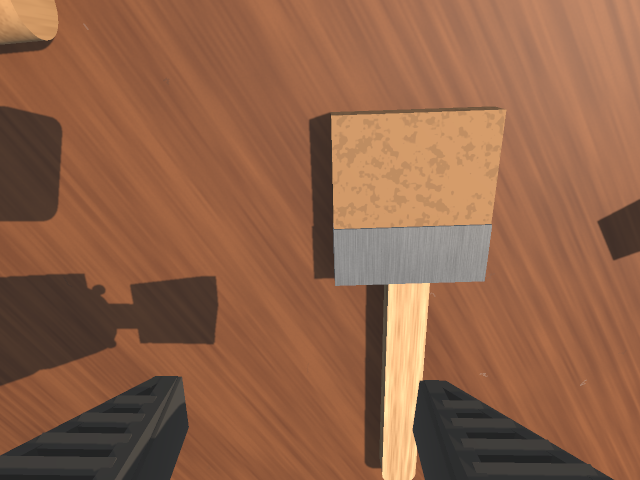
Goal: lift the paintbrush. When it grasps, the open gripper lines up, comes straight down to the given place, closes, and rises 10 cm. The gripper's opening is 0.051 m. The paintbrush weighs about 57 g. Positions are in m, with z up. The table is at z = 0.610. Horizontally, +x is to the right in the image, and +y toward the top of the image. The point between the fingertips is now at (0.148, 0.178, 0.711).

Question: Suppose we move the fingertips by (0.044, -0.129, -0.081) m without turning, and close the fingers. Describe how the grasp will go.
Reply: The fingers miss it, and close on air.

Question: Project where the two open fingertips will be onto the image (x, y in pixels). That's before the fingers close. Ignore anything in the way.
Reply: (347, 477) and (445, 479)

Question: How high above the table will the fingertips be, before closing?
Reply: 0.020 m

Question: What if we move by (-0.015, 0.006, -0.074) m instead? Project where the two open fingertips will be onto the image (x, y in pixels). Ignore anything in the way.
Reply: (201, 243) and (336, 245)

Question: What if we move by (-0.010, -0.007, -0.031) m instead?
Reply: (183, 342) and (356, 345)

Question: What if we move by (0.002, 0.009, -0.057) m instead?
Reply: (239, 255) and (389, 258)

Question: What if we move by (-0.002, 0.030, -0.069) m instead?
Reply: (228, 186) and (376, 189)

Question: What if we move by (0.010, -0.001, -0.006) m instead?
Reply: (237, 389) and (453, 392)

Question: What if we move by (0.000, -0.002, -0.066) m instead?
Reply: (239, 272) and (377, 275)

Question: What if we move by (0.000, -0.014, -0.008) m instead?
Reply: (202, 423) and (404, 426)

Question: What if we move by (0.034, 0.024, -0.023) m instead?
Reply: (336, 258) and (540, 262)
